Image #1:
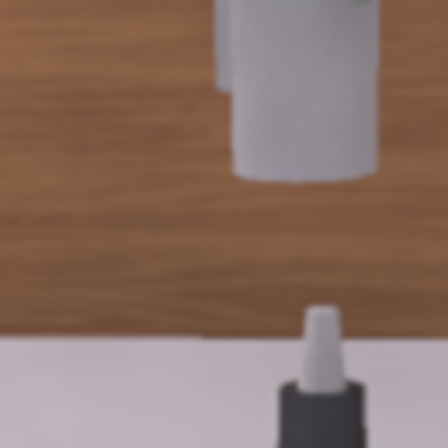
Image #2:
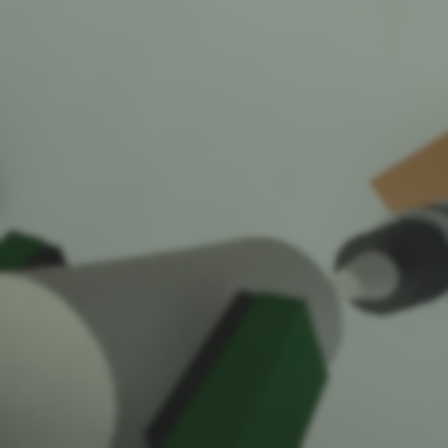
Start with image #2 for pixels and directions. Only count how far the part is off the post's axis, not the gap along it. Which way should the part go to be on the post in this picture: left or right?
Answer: right
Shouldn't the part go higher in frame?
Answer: Yes
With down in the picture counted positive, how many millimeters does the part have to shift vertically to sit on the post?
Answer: -1.4 mm
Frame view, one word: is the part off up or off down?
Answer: down
